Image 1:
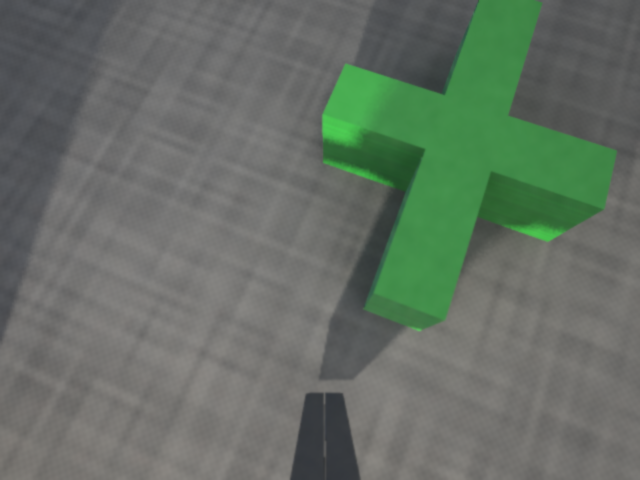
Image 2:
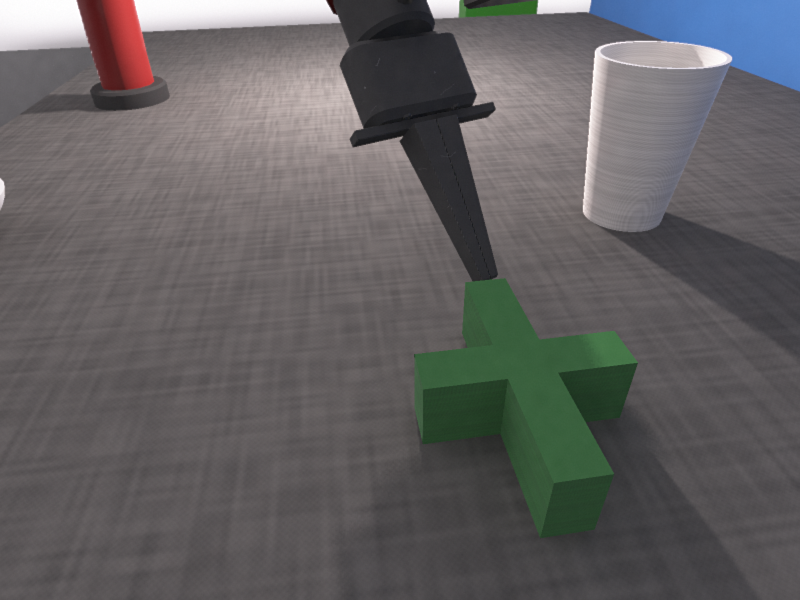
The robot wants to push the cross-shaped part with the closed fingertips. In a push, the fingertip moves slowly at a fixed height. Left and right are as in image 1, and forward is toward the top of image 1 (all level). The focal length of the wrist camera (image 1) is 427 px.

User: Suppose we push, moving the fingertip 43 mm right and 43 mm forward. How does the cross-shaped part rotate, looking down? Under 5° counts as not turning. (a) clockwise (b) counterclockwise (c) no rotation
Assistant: b

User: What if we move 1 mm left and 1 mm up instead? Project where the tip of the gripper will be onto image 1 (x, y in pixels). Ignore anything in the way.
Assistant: (320, 402)
